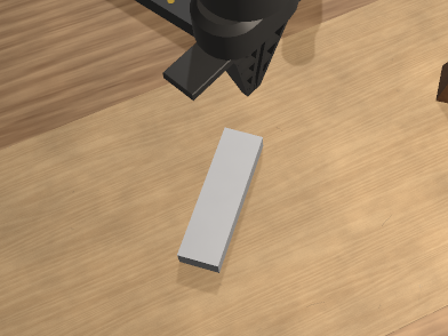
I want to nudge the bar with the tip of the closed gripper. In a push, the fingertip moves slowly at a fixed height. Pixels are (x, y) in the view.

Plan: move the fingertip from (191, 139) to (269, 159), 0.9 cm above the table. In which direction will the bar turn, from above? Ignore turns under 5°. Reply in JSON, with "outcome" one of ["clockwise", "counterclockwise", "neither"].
{"outcome": "clockwise"}

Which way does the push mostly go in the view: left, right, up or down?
right
